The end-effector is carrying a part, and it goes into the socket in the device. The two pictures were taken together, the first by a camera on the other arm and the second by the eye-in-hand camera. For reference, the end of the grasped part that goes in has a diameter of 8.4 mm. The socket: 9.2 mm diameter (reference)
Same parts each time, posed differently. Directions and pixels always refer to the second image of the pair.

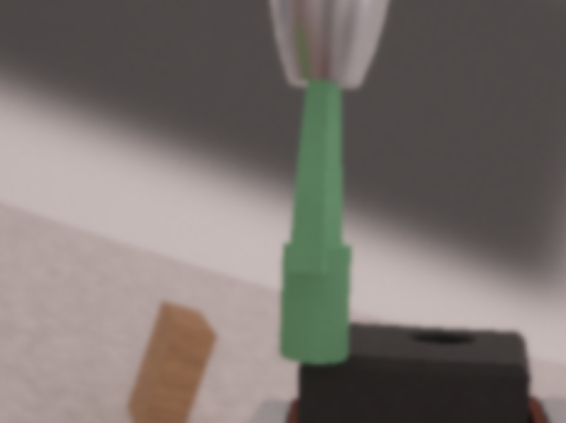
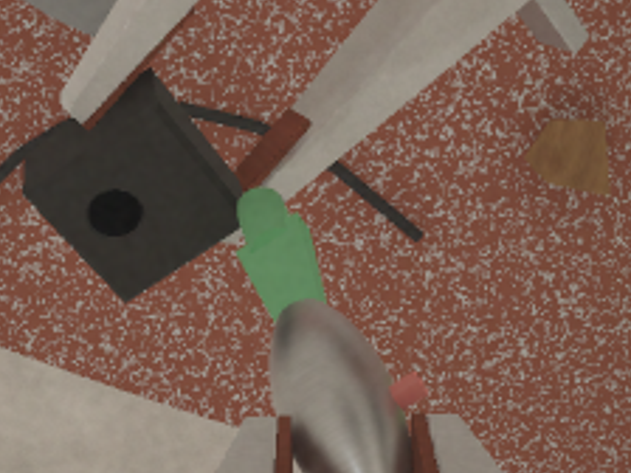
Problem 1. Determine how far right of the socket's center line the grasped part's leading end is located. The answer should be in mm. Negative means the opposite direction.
24

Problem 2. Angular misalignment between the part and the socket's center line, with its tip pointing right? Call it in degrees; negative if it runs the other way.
0

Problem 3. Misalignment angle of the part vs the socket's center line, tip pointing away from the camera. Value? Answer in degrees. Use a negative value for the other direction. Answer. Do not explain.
0
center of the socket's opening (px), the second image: (115, 215)
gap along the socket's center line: 0 mm

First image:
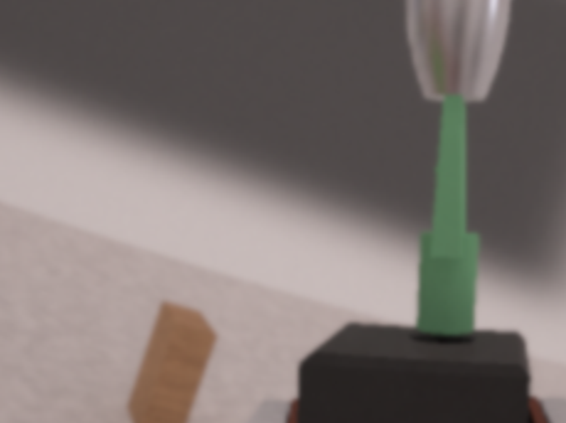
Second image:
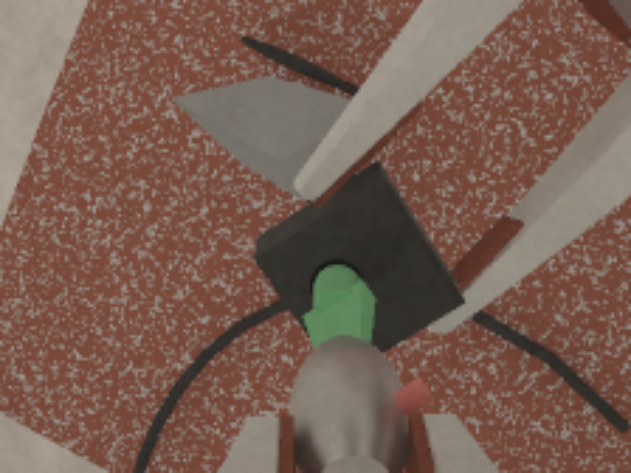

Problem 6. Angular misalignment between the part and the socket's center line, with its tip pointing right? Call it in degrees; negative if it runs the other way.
0

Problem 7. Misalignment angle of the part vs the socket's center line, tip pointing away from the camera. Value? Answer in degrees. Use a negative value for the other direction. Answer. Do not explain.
0
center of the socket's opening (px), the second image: (337, 285)
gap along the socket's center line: 1 mm

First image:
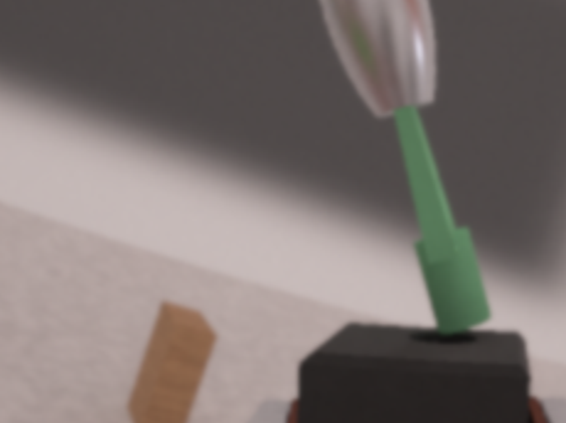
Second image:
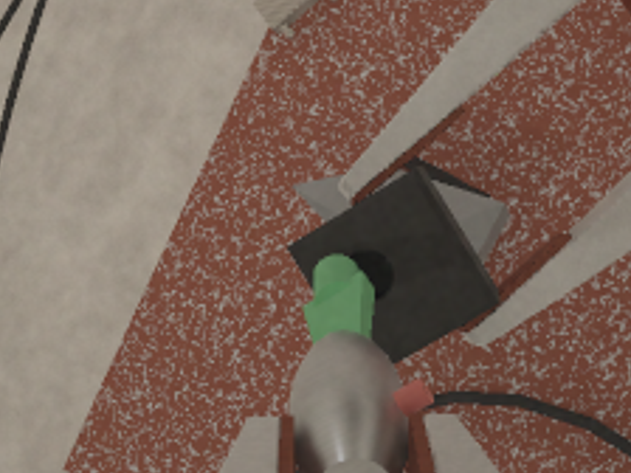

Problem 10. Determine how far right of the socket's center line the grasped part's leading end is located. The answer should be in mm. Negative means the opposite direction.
-5

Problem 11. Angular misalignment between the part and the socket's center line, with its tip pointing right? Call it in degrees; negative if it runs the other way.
-12

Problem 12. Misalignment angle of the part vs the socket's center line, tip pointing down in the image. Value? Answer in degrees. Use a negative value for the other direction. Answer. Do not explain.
-13
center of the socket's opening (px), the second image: (366, 276)
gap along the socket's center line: 1 mm

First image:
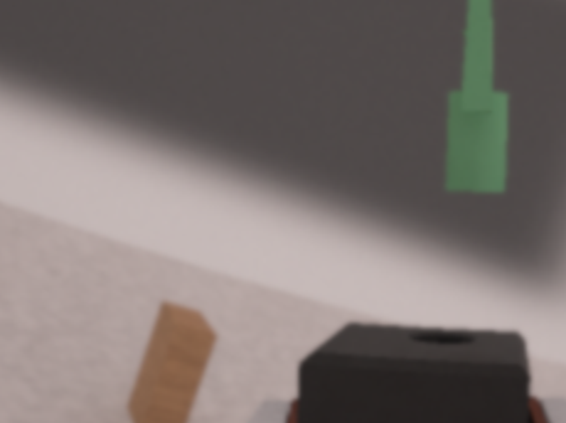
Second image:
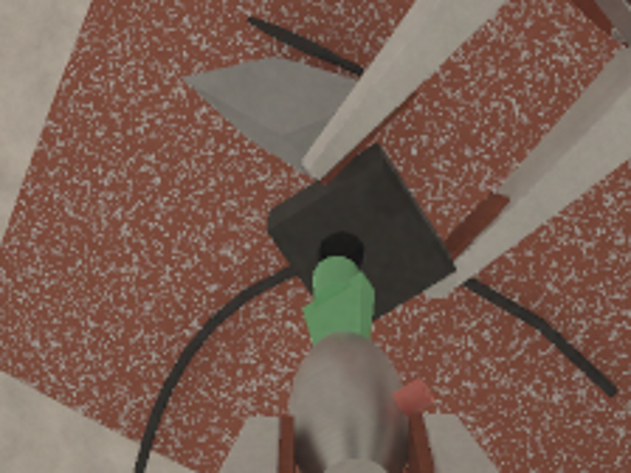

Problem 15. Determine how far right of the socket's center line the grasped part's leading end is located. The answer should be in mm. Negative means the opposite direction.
-1

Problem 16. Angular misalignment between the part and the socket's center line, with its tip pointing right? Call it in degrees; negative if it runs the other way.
0

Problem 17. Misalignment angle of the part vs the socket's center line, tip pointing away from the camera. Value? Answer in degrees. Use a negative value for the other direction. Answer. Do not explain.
0
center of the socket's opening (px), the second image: (341, 255)
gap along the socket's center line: 21 mm
